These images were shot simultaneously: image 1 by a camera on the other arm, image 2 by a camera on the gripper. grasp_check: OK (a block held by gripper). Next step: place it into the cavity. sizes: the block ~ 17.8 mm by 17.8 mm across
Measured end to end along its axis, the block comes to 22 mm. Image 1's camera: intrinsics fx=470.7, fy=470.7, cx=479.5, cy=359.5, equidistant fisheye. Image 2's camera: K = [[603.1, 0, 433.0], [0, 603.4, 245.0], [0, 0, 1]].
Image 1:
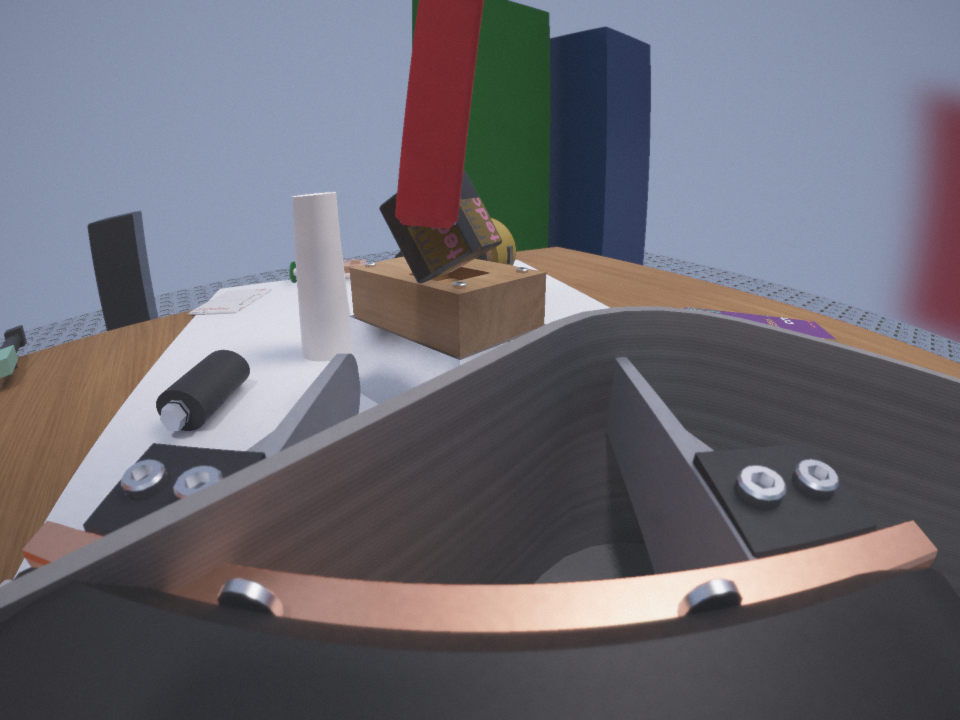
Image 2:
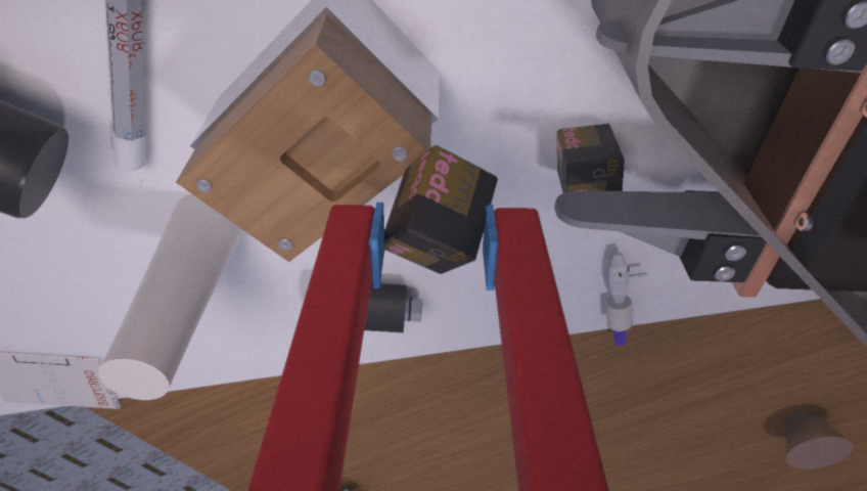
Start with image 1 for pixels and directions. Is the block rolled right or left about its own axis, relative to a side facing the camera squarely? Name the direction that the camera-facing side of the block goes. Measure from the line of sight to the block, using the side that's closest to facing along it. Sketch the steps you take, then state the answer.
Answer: Across its leading end, its midline runs from [438, 277] to [487, 248]
Square to the camera, that would run from [432, 278] to [491, 247]
So it's rolled about 31° left
=> Left

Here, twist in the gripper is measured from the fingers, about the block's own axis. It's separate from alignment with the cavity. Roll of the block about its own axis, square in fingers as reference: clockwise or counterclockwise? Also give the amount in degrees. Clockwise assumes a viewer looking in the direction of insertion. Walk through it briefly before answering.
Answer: Across its leading end, its midline runs from [438, 277] to [487, 248]
Square in the fingers, that would run from [432, 278] to [491, 247]
So it's rolled about 26° clockwise
=> Clockwise, 26°

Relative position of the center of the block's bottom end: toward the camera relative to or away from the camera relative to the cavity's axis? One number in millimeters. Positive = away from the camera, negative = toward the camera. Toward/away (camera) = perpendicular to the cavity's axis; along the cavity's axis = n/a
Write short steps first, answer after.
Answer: Image 1: leading end at [461, 262], cavity at [449, 273]
Image 2: leading end at [450, 172], cavity at [330, 161]
Let g be the gap along the axis, d the offset away from image 1's camera, and s the offset to the right in image 1
s ≈ 3.6 mm
In image 1 it looks 2.5 mm out along the axis: 0.98 g + 0.22 d = 2.5
In image 2 it looks 28.3 mm across the axis (right is positive): -0.95 d - 0.31 s = 28.3
Solving: g = 9.5 mm, d = -31.0 mm
=> -31.0

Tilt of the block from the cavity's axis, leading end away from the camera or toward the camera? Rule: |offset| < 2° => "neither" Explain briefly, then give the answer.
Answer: If it were straight, the block would be seen about 79° from end-on
It's seen about 95° from end-on
Its back end leans 95 - 79 = 16° away from the camera, so its leading end points toward the camera
=> Toward

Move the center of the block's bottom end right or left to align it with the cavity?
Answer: Left

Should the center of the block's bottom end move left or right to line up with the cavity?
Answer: Left

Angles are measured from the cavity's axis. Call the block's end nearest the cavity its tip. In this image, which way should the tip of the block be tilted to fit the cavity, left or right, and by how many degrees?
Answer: Left, 26 degrees

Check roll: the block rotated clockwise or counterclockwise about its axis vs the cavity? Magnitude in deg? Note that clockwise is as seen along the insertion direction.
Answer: Counterclockwise, 18°

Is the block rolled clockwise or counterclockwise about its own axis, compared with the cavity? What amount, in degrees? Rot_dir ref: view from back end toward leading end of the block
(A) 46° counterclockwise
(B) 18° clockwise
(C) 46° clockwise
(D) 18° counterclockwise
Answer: D
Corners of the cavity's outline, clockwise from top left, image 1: [406, 274], [451, 264], [492, 272], [446, 283]
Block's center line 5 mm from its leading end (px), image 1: [452, 245]
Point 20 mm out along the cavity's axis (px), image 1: [447, 210]
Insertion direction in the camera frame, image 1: [0.00, 0.92, 0.39]
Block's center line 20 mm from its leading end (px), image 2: [427, 246]
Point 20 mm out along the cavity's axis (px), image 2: [318, 209]
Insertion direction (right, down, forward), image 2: [0.01, -0.66, 0.75]
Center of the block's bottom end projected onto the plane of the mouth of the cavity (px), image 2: [450, 151]
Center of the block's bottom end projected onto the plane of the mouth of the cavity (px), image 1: [462, 299]
